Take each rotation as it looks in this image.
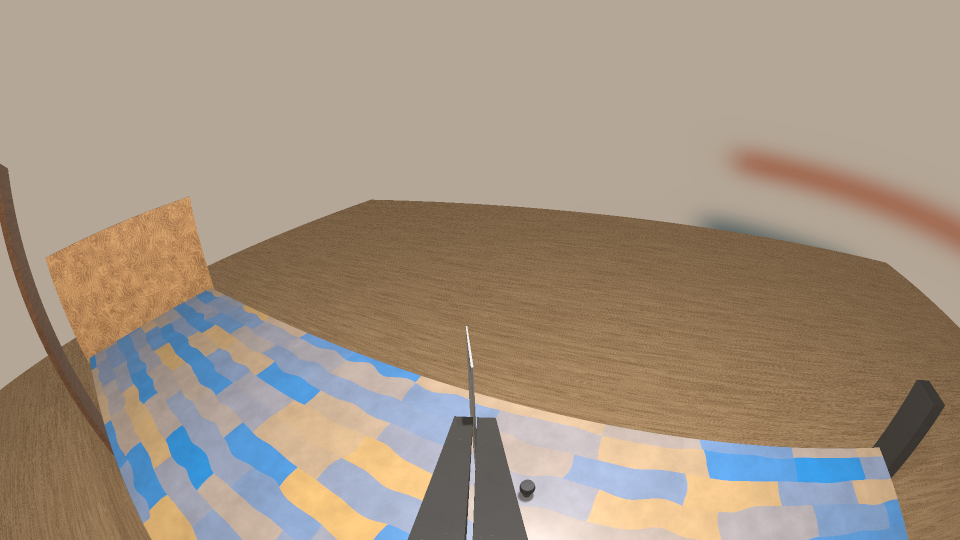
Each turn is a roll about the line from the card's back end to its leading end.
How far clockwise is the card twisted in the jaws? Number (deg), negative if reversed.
-4.4
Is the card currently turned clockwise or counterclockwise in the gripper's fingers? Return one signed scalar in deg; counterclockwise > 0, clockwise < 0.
+4.4
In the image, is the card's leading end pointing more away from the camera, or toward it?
away
